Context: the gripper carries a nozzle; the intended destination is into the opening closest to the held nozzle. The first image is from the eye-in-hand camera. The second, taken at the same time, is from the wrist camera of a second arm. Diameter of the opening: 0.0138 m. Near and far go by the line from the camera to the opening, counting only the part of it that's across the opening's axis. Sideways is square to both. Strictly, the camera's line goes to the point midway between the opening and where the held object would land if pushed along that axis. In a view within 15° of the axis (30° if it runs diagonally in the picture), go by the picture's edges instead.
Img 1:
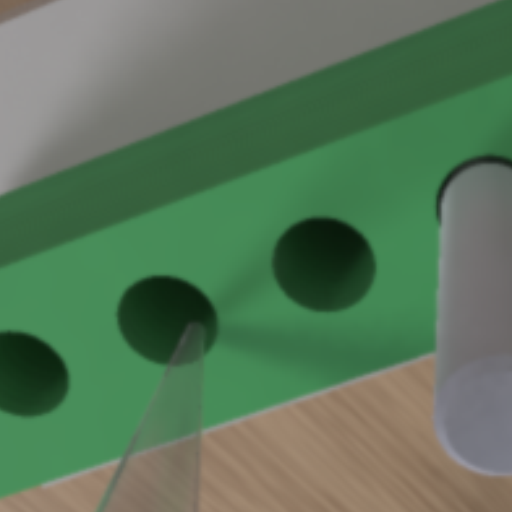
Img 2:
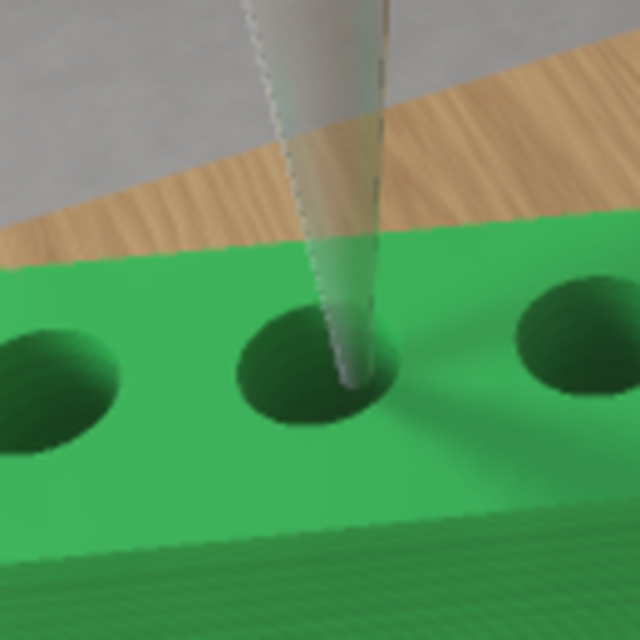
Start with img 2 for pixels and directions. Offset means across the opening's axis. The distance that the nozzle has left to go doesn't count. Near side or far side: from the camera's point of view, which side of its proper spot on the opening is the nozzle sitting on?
Near side
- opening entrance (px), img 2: (319, 362)
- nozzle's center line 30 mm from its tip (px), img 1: (166, 446)
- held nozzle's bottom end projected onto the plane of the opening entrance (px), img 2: (356, 380)
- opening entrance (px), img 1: (167, 321)
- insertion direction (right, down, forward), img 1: [0.00, -0.47, 0.88]
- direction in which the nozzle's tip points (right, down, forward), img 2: [-0.06, 0.67, 0.74]
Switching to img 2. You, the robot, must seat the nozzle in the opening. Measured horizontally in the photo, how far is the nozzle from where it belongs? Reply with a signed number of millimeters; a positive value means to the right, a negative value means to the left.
+2.6 mm
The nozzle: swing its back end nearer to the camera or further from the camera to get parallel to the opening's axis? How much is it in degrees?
further, 3.2 degrees
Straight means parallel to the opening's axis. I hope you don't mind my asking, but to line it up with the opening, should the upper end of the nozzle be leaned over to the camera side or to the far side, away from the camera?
Far side
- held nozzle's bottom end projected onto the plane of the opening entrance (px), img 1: (196, 329)
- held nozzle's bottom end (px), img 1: (196, 329)
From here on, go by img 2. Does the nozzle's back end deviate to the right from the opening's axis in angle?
yes
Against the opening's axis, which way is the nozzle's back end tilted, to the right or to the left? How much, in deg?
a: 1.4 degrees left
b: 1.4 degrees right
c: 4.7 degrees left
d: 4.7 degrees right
d
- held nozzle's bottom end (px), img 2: (356, 378)
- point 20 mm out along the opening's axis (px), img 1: (129, 392)
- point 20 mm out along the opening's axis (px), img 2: (273, 186)
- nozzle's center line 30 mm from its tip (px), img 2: (328, 105)
